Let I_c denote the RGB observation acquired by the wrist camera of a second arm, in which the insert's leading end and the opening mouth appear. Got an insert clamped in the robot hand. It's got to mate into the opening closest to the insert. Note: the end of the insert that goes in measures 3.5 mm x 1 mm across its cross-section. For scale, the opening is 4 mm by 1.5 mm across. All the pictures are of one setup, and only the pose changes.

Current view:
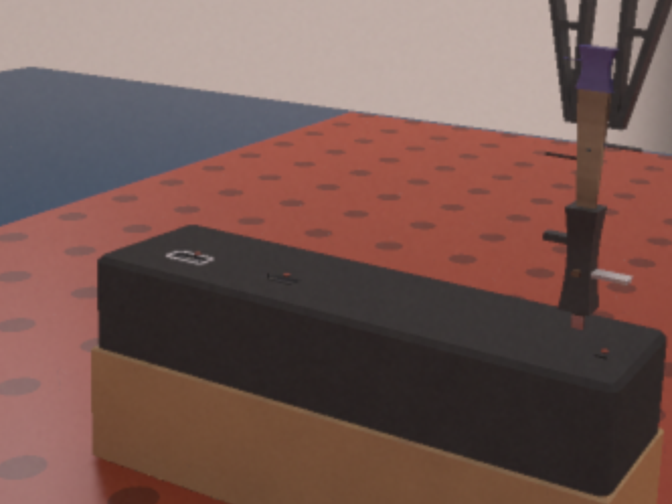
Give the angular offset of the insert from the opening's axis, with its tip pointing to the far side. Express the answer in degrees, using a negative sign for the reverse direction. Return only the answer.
0
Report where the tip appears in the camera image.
(576, 328)

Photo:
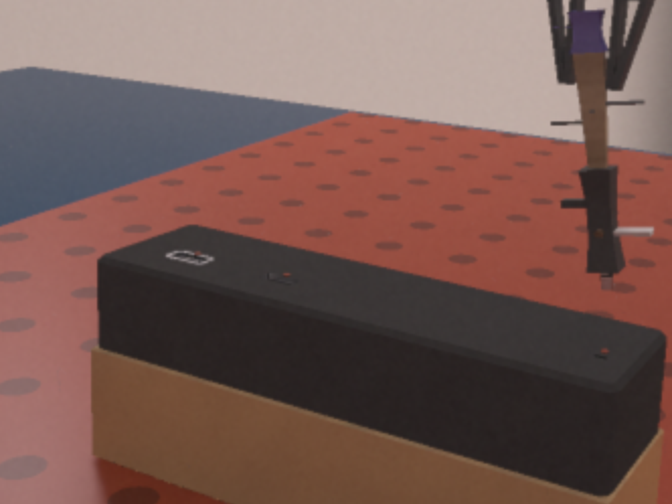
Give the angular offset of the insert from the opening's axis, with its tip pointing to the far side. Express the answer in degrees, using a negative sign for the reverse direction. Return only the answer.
-3
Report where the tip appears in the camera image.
(607, 289)

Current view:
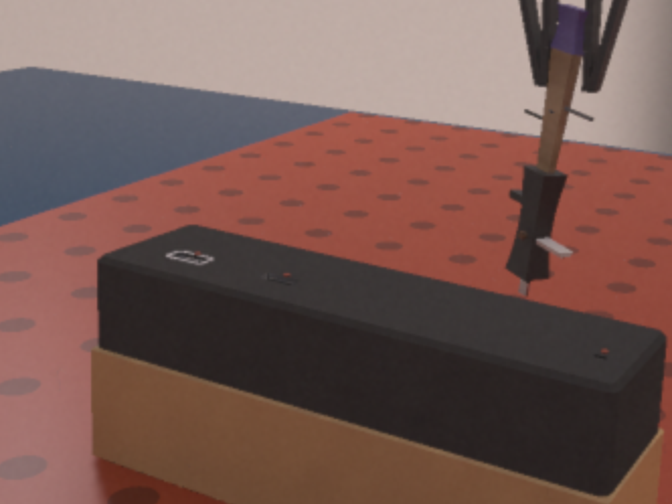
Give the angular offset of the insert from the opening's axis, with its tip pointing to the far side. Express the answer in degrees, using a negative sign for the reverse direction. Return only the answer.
0
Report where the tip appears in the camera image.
(523, 294)

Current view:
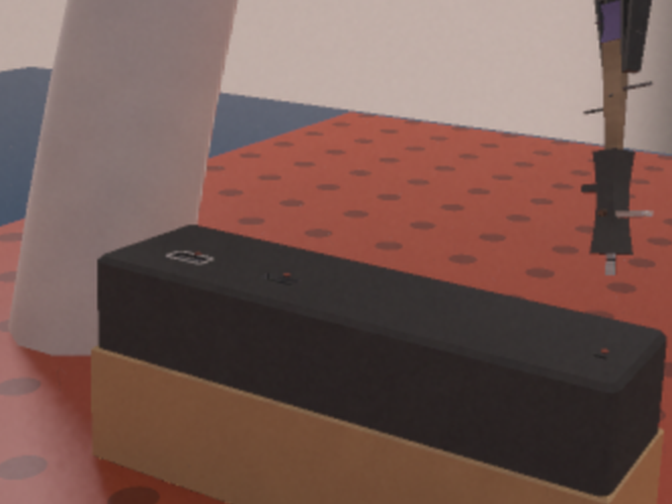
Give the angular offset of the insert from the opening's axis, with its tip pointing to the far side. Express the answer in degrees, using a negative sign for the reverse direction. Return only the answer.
-22
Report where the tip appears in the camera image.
(610, 275)

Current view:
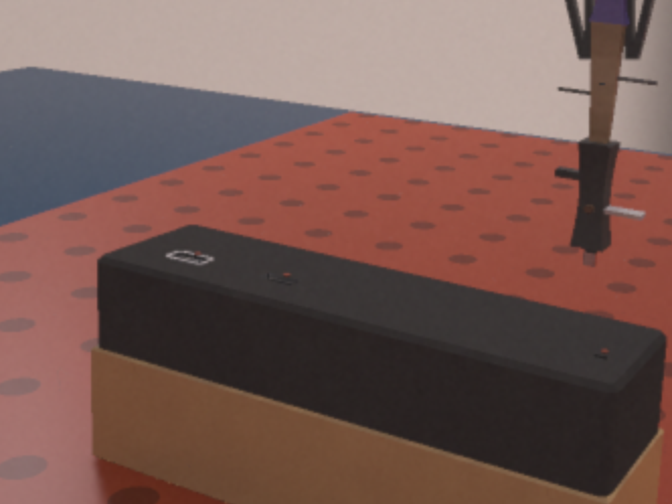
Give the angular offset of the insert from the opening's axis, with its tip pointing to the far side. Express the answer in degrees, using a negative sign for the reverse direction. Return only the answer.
0
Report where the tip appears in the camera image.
(588, 265)

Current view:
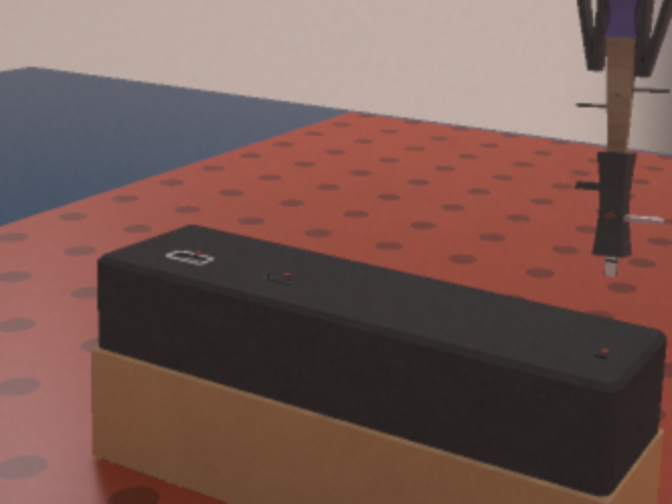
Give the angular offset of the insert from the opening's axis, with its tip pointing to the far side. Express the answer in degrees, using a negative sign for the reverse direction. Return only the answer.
-10
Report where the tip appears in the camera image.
(610, 275)

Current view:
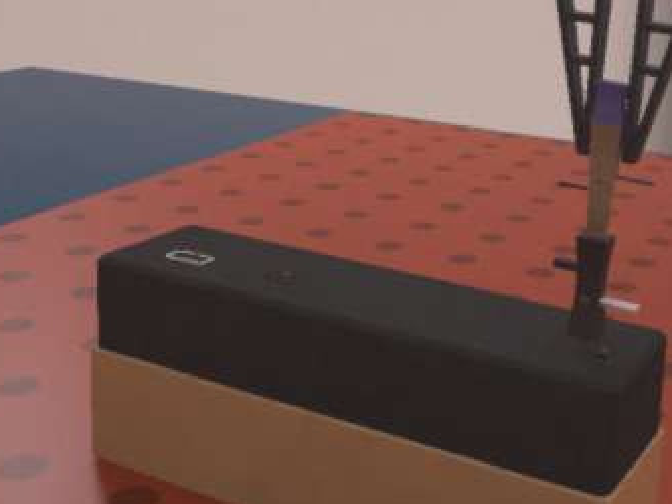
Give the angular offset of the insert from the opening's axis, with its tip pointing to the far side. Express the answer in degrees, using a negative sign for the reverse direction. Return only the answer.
1
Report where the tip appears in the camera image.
(583, 352)

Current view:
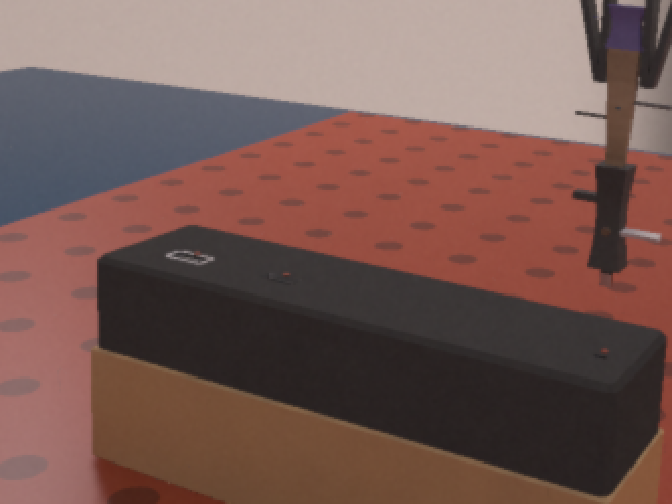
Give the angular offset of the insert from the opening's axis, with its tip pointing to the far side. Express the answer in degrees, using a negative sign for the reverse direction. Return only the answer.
0
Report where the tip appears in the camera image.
(605, 286)
